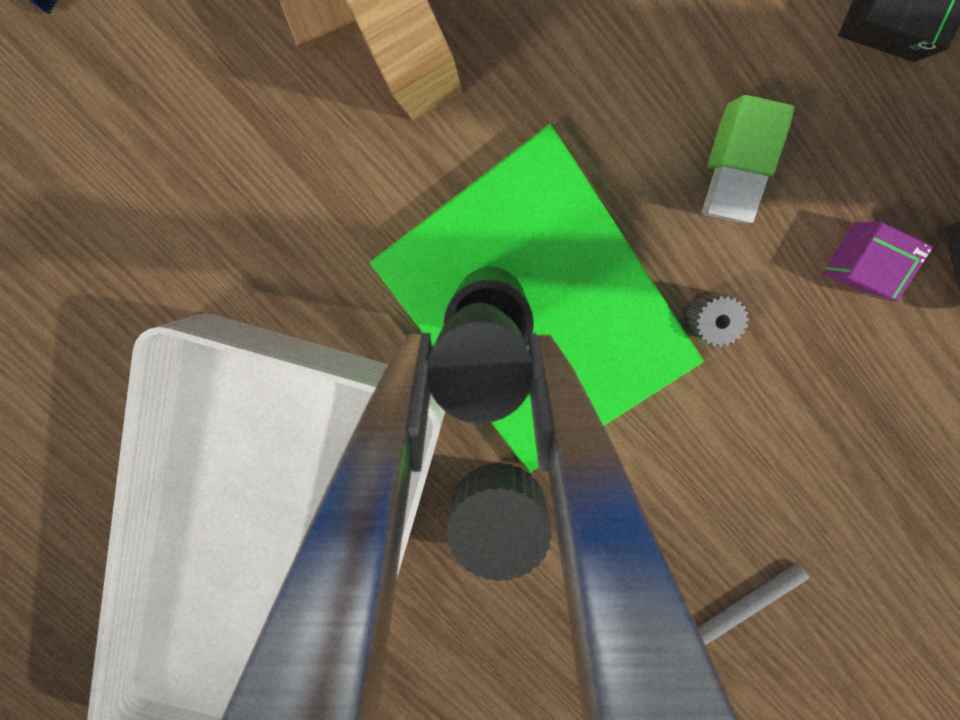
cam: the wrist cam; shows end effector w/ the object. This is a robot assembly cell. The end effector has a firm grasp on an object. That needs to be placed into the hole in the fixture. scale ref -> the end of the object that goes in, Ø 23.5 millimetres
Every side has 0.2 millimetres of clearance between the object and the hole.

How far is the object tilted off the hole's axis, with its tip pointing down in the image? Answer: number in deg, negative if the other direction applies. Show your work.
Tip at (479, 332)
30 mm back along its center line: (479, 363)
If it were straight, that would be at (476, 356)
The difference has a component of 7.1 px down in the image
At about 3.96 px/mm, that's 7.1 / 3.96 = 1.8 mm
Its tail end leans asin(1.8 / 30) = 3° that way, so its tip points up in the image
=> -3
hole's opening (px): (488, 325)
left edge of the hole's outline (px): (451, 325)
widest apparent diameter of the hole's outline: 75 px
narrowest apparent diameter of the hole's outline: 73 px
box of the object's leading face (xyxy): [450, 303, 509, 360]
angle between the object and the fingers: 18 degrees
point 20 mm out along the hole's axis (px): (487, 338)
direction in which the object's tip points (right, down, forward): [0.00, -0.31, 0.95]
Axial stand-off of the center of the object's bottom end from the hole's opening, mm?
Hard to tell from nearly end-on: probably 6 to 24 mm. A look from the side would settle it.
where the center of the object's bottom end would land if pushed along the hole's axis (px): (481, 325)
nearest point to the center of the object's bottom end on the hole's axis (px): (487, 332)
